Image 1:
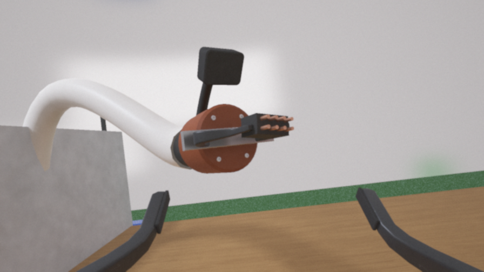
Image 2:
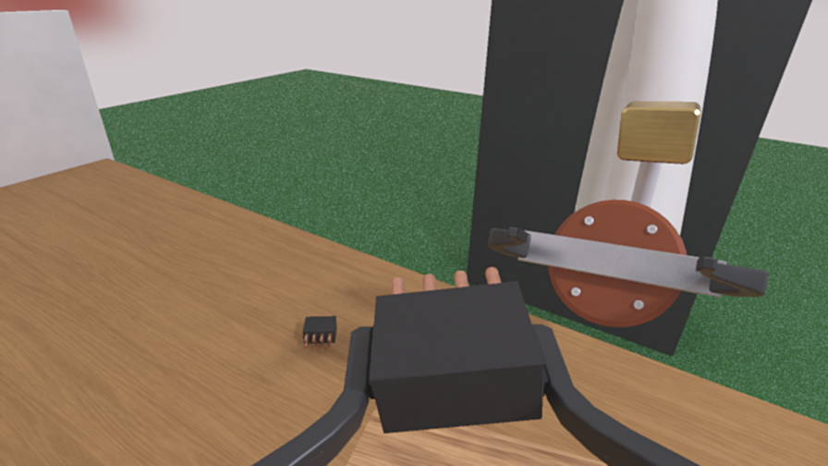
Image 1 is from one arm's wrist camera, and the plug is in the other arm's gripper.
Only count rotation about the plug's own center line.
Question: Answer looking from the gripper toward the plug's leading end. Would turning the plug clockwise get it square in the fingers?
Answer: Yes
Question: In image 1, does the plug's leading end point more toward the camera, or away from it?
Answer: Toward
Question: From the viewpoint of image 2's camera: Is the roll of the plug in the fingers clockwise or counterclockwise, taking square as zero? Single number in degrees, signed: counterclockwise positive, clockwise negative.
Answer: 7
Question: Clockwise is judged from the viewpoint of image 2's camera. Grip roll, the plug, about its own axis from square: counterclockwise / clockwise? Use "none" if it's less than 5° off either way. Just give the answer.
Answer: Counterclockwise
